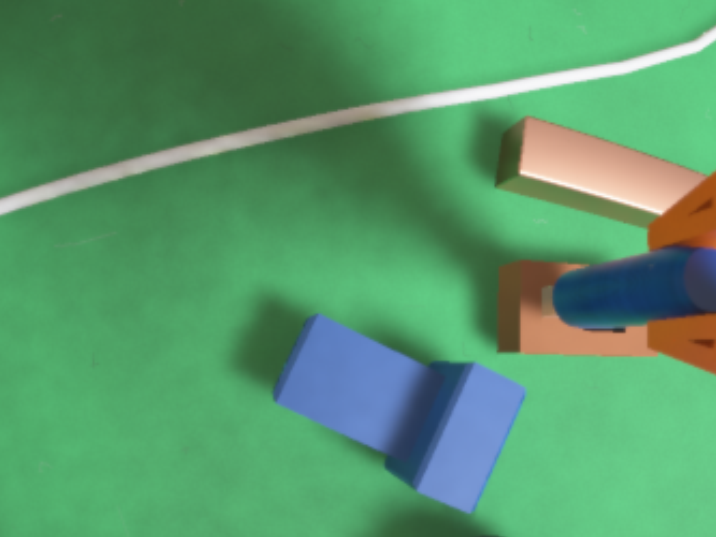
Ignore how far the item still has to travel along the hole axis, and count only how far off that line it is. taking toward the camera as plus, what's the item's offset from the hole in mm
+11 mm
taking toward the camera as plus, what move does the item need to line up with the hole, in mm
-11 mm
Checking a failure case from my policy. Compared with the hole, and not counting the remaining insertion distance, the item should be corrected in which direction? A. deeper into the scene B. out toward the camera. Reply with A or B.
A
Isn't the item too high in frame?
Yes
